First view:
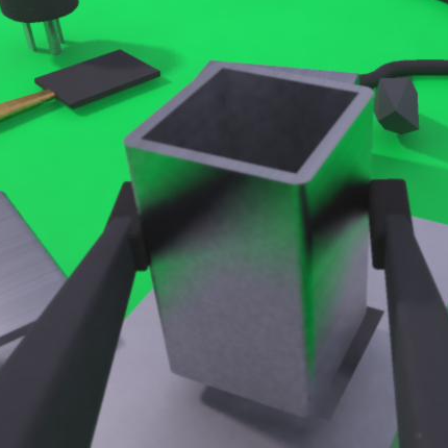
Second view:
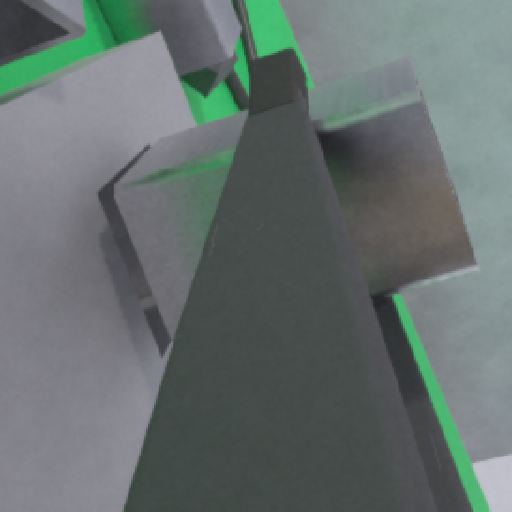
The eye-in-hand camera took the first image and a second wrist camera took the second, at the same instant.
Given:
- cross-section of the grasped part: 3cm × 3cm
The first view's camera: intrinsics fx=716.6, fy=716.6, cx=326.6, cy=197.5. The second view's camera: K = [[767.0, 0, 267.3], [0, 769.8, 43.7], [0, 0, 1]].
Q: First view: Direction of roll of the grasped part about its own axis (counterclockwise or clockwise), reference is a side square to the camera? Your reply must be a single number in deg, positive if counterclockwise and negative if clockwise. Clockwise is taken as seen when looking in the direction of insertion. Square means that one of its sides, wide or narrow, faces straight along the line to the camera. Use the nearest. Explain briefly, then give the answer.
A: Across its leading end, its midline runs from (205,316) to (343,358)
Square to the camera, that would run from (195,344) to (347,330)
So it's rolled about 29° clockwise
Answer: -29
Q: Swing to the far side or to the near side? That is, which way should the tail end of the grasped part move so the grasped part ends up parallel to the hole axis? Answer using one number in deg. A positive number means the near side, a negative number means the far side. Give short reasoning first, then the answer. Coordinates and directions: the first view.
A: Leading end at (272,337)
50 mm back along its center line: (255,114)
If it were straight, that would be at (254,113)
The difference has a component of 1.3 px to the near side
At about 3.13 px/mm, that's 1.3 / 3.13 = 0.4 mm
Its tail end leans asin(0.4 / 50) = 0° that way
Answer: 0
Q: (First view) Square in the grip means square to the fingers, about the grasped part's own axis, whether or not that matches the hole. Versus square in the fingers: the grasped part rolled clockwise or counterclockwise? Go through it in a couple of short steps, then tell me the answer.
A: Across its leading end, its midline runs from (205,316) to (343,358)
Square in the fingers, that would run from (195,337) to (348,336)
So it's rolled about 22° clockwise
Answer: clockwise
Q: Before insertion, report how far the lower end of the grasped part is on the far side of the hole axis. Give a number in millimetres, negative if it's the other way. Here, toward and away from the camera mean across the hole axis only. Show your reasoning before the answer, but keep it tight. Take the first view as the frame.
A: The first view: leading end at (272,337), hole at (290,339)
The second view: leading end at (169,236), hole at (155,240)
Let g be the gap along the axis, d the offset away from the first view's camera, and s the offset to the right in the first view
s ≈ -3.6 mm
In the first view it looks 0.7 mm out along the axis: 0.68 g + 0.73 d + 0.01 s = 0.7
In the second view it looks 2.7 mm out along the axis: 0.93 g + 0.27 d + 0.27 s = 2.7
Solving: g = 5.0 mm, d = -3.7 mm
Answer: -3.7
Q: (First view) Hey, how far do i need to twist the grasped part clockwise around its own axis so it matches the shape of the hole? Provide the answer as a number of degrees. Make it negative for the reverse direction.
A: 1
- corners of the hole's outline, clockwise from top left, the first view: (258,274), (384,311), (329,420), (186,370)
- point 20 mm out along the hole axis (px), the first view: (286,266)
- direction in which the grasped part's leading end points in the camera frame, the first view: [0.01, 0.81, 0.59]
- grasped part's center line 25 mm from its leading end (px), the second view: (300,196)
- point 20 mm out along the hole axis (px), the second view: (254,209)
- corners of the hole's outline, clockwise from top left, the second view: (96,192), (149,142), (201,278), (162,358)
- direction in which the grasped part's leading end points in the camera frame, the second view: [-0.93, 0.32, 0.18]
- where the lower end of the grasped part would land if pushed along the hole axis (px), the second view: (144,244)
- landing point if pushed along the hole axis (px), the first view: (273,354)
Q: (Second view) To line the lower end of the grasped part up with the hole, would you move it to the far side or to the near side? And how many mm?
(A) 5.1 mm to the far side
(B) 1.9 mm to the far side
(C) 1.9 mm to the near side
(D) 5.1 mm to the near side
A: A
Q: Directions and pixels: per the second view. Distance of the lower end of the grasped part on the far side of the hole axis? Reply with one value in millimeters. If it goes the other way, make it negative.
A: -5.1
